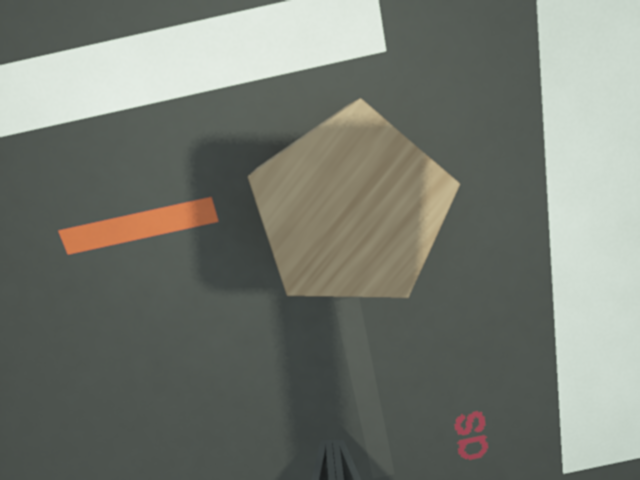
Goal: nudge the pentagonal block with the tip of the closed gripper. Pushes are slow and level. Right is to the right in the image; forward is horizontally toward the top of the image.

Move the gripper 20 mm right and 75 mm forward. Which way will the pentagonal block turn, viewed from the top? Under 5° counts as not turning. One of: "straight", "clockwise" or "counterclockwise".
counterclockwise
